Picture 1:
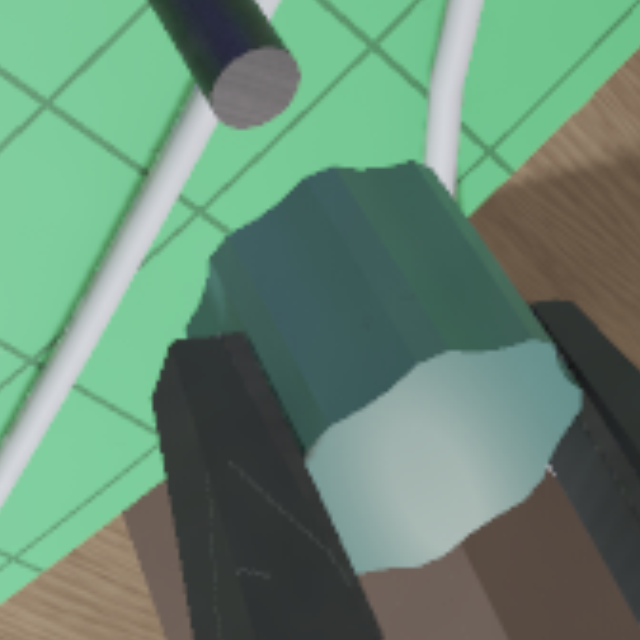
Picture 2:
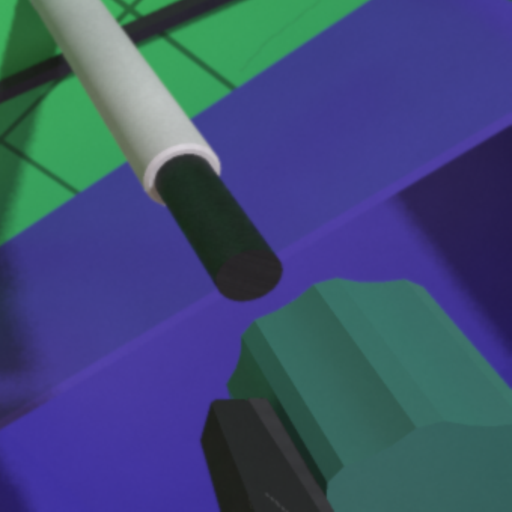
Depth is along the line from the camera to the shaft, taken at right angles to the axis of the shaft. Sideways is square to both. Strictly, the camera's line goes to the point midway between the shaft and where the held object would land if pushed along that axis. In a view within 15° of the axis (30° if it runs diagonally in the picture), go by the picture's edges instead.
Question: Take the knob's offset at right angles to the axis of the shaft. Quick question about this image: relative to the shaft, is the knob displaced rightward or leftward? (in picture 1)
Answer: It's displaced leftward.
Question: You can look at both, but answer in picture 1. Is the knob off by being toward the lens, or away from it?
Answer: Away from the lens, 3.0 mm.
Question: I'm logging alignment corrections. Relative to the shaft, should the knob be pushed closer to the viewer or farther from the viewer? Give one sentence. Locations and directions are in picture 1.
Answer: It should be pushed closer to the viewer.
